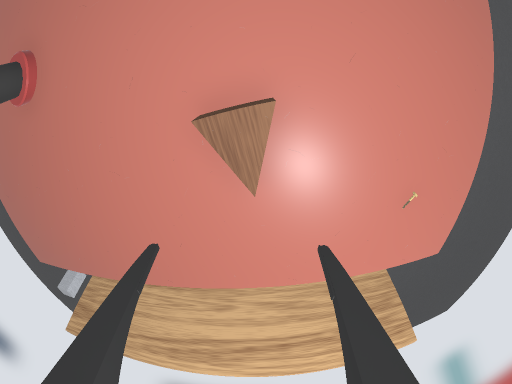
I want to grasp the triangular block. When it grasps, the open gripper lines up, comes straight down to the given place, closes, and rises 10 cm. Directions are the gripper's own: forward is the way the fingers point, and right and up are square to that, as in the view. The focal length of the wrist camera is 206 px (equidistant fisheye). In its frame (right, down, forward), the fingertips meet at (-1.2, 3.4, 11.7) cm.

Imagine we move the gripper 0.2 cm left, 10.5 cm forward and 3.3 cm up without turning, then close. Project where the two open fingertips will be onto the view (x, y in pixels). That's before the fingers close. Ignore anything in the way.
(190, 141) and (292, 139)

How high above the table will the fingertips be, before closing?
2.0 cm

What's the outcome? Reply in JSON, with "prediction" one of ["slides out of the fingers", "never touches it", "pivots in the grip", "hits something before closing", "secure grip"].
{"prediction": "secure grip"}

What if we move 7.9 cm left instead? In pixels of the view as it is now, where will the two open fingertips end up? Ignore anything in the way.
(78, 235) and (186, 247)

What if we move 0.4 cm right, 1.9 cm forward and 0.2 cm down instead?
(174, 228) and (316, 228)

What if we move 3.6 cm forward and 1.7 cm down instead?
(180, 229) and (303, 229)

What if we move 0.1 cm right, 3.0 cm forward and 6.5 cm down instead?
(192, 271) and (298, 272)

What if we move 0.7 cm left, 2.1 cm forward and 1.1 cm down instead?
(164, 234) and (298, 236)

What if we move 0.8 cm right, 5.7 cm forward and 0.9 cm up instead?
(190, 188) and (312, 187)

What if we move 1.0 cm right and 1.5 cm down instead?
(178, 262) and (327, 261)

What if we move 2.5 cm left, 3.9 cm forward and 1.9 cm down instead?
(155, 227) and (271, 229)
